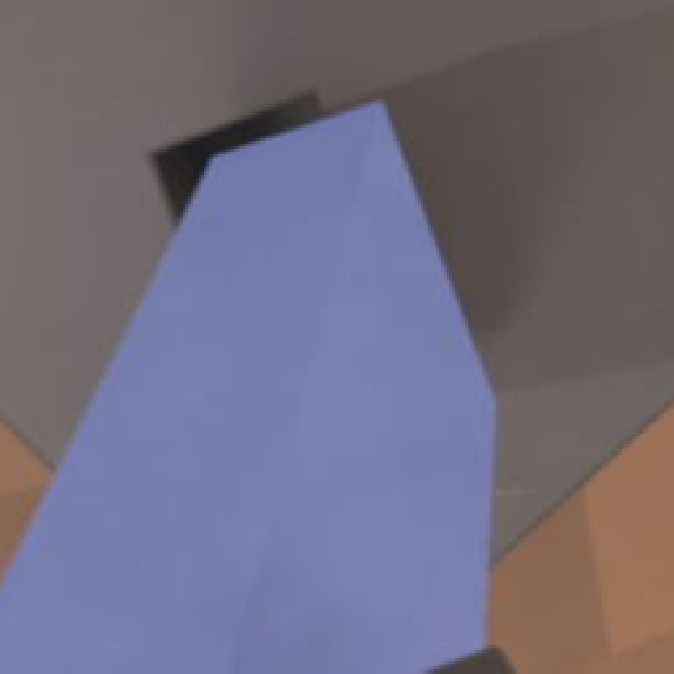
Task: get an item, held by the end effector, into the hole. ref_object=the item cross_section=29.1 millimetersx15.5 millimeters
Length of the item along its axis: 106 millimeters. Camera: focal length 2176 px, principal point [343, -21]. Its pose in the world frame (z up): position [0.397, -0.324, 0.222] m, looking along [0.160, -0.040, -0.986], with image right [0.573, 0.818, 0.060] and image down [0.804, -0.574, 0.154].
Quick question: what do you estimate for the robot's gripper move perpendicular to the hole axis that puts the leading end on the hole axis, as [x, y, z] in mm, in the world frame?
[-1.7, -5.2, 0.0]
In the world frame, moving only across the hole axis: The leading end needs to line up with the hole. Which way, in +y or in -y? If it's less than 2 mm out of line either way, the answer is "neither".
-y
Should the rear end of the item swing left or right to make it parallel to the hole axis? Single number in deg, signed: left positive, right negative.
-9
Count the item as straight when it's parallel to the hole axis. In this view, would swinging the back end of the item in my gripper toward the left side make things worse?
Yes
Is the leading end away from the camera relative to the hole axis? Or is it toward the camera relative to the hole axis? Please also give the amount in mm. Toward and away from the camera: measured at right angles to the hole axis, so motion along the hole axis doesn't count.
Toward, 1 mm
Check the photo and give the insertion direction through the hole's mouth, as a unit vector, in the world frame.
[0.00, 0.00, -1.00]
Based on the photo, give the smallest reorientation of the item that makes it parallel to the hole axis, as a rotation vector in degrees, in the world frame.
[-9, 2, 0]
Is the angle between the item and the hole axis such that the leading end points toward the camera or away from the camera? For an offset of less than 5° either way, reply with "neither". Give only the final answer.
neither
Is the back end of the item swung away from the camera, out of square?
Yes
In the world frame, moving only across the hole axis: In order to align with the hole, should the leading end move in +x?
No
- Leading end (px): [355, 281]
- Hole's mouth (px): [291, 272]
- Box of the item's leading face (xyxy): [213, 100, 496, 455]
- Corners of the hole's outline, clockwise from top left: [151, 155], [316, 92], [428, 386], [267, 447]
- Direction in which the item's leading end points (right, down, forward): [0.09, -0.22, 0.97]
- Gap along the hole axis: 8 mm
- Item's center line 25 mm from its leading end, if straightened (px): [377, 378]
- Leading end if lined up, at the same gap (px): [295, 299]
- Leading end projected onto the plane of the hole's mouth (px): [349, 254]
